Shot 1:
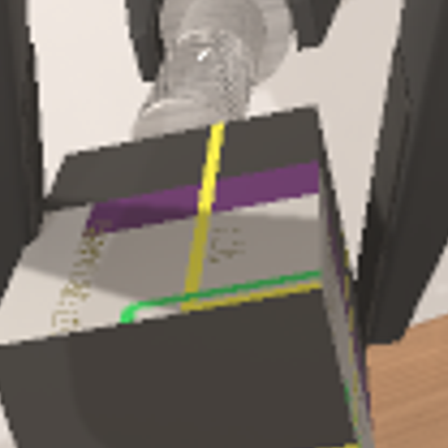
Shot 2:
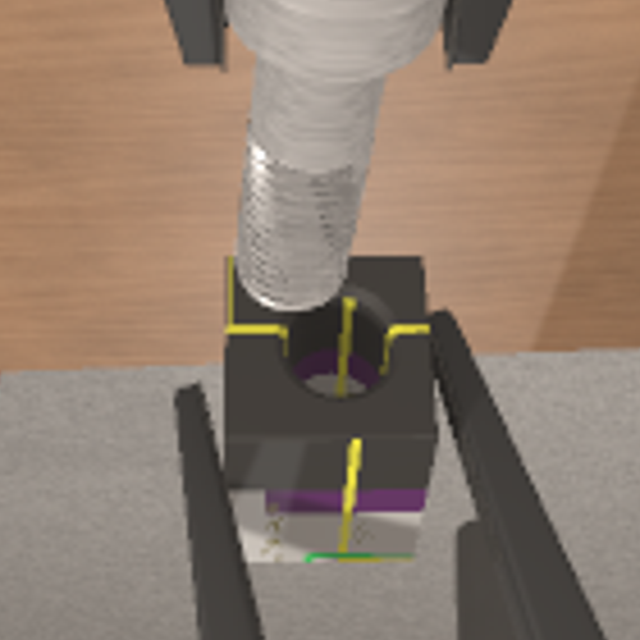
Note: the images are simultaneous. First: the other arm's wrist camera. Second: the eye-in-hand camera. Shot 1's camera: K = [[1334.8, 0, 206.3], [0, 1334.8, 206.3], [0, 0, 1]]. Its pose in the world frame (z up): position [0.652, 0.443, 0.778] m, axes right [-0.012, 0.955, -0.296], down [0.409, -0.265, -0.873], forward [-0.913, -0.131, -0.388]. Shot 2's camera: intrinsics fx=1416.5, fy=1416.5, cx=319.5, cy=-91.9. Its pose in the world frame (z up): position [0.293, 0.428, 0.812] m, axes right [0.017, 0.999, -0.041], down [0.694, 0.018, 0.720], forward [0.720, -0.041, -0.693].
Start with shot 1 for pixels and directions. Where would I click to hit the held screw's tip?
x=181, y=148
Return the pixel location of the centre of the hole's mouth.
x=230, y=237
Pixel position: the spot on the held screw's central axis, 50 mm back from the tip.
x=220, y=42
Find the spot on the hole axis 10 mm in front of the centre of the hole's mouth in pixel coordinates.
x=234, y=205
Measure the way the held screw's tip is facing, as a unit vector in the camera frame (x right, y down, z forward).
[-0.12, 0.42, -0.90]
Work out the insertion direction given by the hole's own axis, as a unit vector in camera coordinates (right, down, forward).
[-0.06, 0.41, -0.91]
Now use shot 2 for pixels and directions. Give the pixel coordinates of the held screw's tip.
x=290, y=263
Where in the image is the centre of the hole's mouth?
x=339, y=340
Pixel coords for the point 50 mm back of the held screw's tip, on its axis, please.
x=325, y=35
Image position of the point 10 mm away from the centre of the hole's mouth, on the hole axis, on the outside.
x=342, y=308
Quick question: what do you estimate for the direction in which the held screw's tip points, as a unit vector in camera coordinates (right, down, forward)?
[-0.09, 0.70, 0.71]
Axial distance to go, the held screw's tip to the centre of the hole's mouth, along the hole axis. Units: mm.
28.0 mm
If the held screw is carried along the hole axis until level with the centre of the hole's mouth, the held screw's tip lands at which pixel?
x=287, y=358
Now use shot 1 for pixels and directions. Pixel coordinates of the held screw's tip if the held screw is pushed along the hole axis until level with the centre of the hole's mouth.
x=164, y=228
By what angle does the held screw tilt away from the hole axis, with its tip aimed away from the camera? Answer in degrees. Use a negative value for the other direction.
1.5
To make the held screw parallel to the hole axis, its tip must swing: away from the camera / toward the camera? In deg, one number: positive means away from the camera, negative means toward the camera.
-1.5
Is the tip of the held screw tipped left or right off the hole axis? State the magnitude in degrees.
Left, 3.1°
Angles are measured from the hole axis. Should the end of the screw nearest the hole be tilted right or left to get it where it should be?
right
